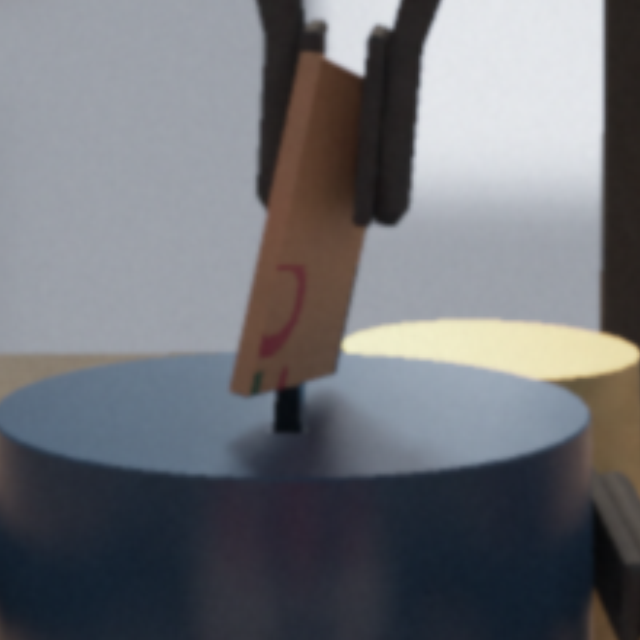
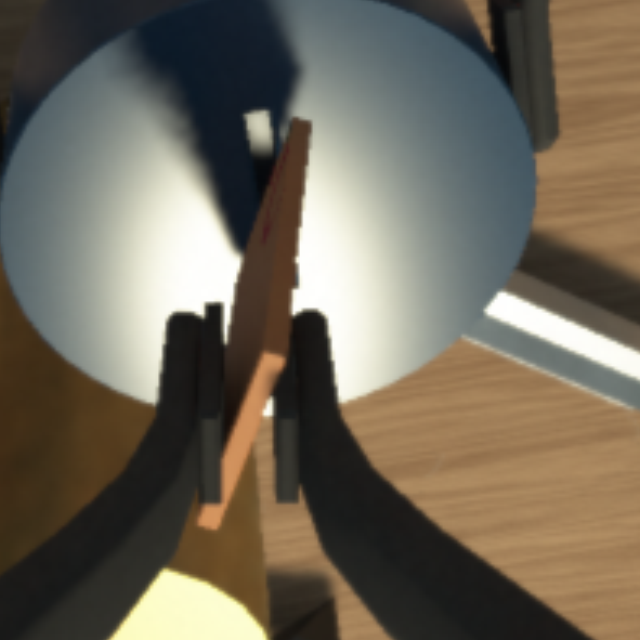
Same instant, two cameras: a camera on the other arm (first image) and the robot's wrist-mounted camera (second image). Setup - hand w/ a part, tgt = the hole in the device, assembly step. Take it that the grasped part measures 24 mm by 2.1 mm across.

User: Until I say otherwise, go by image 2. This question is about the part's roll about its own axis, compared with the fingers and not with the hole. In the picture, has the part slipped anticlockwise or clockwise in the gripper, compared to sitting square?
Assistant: clockwise

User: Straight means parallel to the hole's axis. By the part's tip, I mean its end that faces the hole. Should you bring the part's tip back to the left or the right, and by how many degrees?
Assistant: The left, 12°

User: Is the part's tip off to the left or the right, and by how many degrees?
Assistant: The right, 12°

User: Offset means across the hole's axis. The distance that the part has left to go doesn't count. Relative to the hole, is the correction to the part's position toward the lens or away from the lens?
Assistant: Away from the lens

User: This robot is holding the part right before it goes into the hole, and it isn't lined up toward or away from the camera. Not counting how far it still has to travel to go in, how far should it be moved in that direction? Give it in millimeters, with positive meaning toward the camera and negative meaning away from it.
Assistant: -2.4 mm

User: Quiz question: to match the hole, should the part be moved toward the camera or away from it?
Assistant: Away from it

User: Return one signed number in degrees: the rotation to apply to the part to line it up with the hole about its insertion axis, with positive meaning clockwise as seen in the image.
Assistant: -22

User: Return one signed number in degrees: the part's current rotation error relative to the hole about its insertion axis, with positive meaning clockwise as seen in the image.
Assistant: 22

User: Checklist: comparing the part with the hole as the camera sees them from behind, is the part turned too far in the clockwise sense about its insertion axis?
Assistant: Yes
